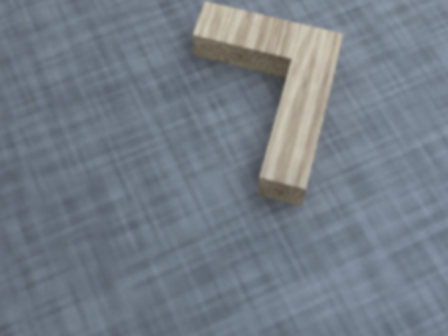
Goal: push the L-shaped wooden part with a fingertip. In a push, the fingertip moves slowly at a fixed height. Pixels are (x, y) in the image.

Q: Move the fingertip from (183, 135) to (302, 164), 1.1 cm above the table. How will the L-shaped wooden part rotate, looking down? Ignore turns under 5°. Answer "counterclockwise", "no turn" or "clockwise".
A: counterclockwise

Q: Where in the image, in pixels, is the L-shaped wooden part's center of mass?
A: (281, 84)
